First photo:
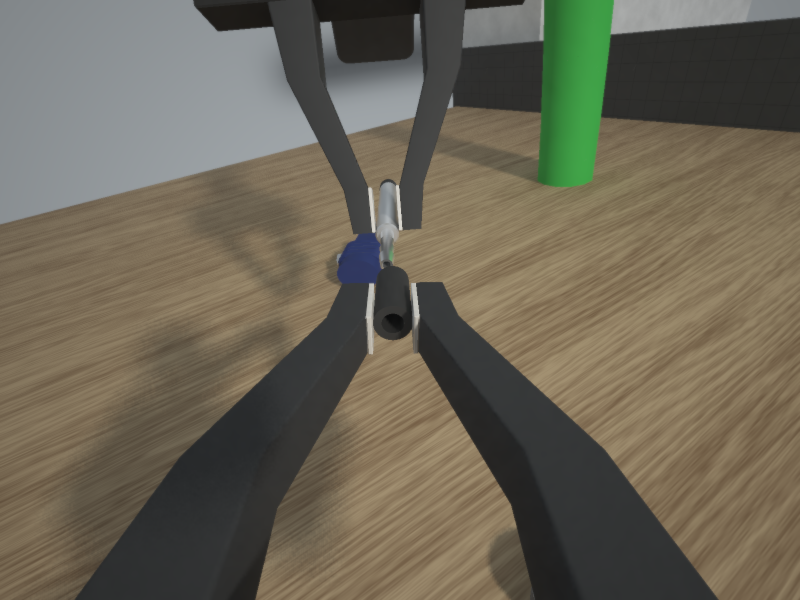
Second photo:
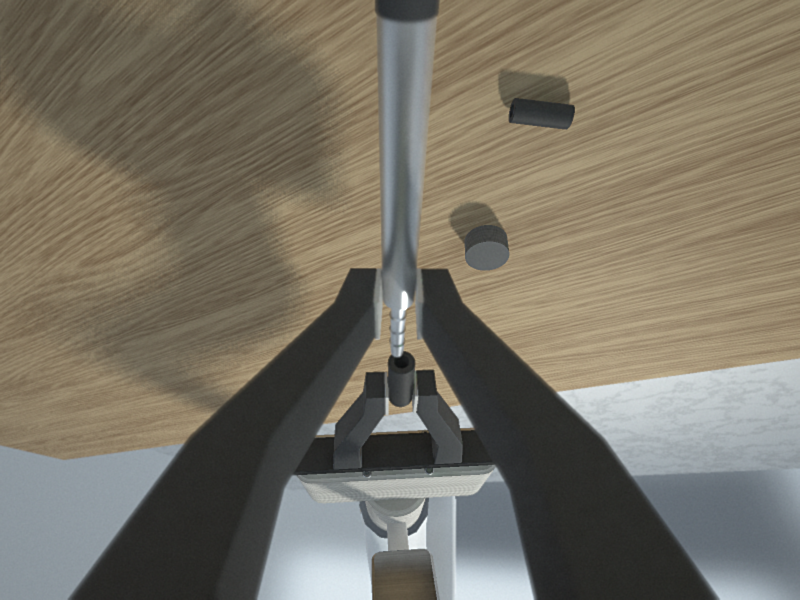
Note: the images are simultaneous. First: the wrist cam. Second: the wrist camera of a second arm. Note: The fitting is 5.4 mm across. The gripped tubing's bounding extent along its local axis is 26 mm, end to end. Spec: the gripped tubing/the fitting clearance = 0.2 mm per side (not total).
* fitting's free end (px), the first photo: (386, 265)
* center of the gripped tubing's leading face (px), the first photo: (392, 280)
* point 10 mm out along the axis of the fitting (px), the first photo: (386, 278)
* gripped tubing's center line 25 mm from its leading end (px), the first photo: (392, 321)
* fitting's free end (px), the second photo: (396, 351)
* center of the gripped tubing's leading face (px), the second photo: (401, 361)
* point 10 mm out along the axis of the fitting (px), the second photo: (396, 366)
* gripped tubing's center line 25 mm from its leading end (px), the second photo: (400, 394)
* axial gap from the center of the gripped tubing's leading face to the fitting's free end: 9.1 mm
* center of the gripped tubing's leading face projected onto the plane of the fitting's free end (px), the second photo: (402, 348)
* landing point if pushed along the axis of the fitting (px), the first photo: (392, 268)

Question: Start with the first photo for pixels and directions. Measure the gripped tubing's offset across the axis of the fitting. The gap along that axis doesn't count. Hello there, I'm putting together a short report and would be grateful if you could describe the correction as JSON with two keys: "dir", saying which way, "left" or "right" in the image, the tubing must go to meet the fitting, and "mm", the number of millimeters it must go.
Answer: {"dir": "left", "mm": 2.0}

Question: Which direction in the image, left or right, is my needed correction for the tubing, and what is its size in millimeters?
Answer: Left, 2.0 mm

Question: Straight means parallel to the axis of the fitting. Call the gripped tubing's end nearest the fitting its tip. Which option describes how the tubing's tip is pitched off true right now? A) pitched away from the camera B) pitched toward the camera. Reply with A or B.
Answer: A

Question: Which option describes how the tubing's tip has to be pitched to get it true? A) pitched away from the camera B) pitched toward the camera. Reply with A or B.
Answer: B

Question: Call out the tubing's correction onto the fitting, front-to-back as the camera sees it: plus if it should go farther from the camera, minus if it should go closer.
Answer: -1.2 mm

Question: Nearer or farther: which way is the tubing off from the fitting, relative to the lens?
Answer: Farther

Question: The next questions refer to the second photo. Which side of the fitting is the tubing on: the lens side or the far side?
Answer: the far side
